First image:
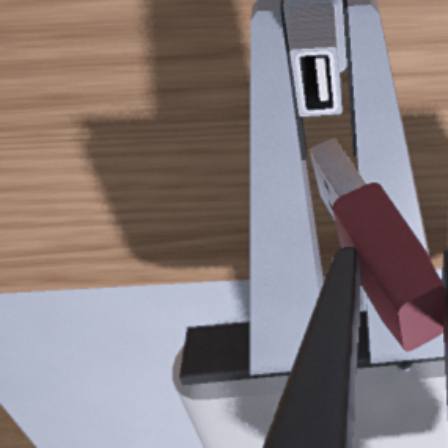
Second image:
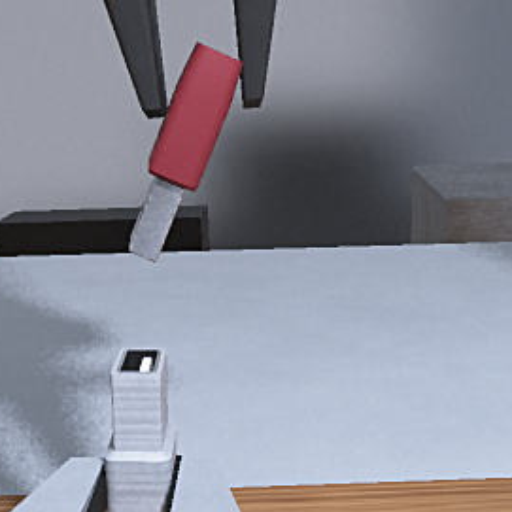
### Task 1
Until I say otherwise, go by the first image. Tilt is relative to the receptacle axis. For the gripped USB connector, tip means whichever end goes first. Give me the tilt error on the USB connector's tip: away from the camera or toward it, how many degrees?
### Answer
Away from the camera, 2°
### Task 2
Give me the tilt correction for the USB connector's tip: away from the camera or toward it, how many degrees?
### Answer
Toward the camera, 2°
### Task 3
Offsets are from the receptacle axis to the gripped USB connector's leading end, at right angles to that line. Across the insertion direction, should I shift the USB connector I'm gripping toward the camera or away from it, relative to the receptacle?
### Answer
I should shift it toward the camera.
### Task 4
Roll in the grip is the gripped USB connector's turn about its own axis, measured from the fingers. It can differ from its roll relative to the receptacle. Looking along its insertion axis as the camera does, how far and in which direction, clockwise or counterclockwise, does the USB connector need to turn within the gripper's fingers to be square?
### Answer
It needs to turn 5° clockwise in the fingers.
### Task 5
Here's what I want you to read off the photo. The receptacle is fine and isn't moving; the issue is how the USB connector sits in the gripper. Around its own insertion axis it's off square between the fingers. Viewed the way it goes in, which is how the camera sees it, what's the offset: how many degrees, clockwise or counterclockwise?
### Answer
5 degrees counterclockwise
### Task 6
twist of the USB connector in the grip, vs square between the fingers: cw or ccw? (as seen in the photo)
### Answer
ccw
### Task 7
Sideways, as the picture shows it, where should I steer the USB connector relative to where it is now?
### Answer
Further left
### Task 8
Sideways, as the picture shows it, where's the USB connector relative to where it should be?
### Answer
Too far right
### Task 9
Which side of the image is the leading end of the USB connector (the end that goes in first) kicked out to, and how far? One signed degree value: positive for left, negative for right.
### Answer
23°
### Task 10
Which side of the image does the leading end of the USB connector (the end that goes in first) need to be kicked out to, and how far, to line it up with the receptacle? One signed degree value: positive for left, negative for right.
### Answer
-23°
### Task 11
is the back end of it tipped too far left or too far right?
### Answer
right
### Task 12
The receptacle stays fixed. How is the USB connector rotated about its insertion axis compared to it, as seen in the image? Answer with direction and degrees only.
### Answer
counterclockwise 5 degrees
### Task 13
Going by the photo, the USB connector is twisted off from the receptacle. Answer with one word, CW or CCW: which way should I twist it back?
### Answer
CW
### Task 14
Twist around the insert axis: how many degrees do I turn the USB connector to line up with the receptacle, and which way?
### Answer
5°, clockwise
